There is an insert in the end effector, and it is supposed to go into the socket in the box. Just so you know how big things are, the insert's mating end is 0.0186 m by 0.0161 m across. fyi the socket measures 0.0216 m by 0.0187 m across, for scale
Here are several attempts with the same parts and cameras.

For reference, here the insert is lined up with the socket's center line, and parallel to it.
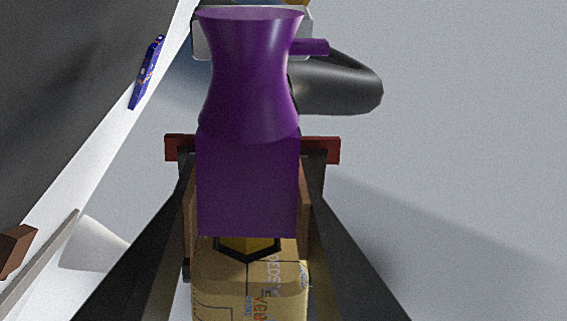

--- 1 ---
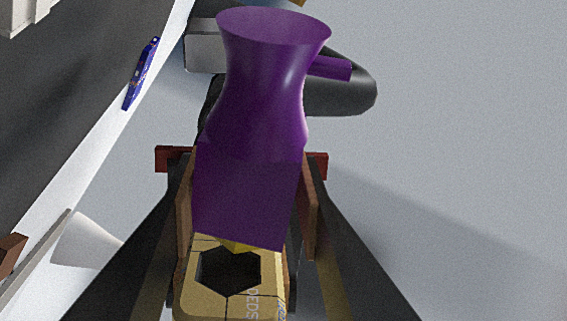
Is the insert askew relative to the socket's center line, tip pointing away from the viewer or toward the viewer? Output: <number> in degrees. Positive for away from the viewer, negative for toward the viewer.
5.6
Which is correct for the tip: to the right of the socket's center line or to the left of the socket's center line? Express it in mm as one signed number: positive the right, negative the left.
3.1
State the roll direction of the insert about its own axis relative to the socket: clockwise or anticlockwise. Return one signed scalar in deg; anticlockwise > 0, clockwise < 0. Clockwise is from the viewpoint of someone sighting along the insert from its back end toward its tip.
-8.6
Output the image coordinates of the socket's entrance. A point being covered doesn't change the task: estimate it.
[228, 267]
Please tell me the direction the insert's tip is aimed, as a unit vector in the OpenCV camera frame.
[-0.13, 0.91, 0.39]
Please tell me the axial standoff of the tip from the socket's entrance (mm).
11.8 mm

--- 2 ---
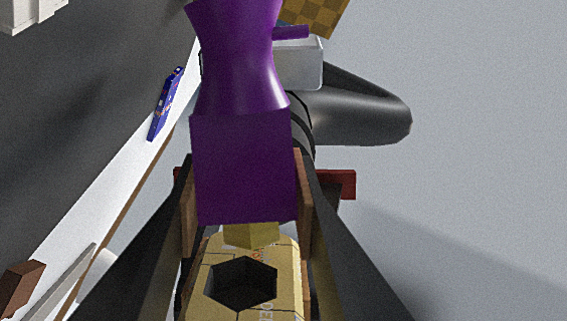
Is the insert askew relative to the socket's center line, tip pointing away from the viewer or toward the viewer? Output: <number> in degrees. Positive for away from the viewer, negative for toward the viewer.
-8.3
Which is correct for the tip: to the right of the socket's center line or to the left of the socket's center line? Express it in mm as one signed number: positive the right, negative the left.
3.6
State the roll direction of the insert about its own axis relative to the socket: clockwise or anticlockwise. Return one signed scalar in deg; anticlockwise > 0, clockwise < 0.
3.1
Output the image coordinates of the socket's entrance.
[241, 281]
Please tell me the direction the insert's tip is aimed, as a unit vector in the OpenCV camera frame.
[0.08, 0.99, 0.06]
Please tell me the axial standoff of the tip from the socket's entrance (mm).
10.8 mm
